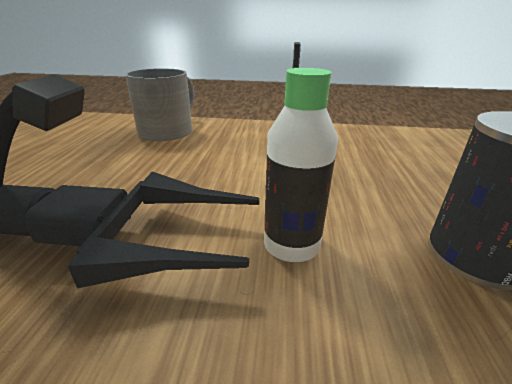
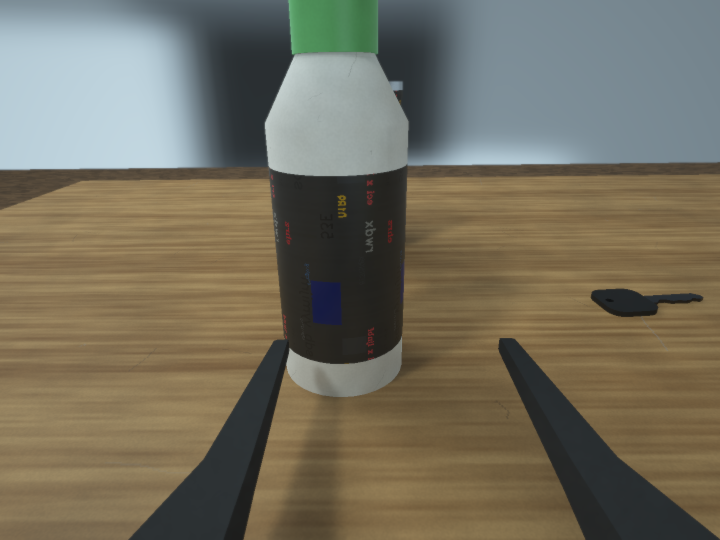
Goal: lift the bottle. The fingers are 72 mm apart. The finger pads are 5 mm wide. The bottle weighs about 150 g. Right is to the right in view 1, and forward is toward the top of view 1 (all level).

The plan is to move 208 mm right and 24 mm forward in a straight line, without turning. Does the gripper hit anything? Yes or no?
Yes
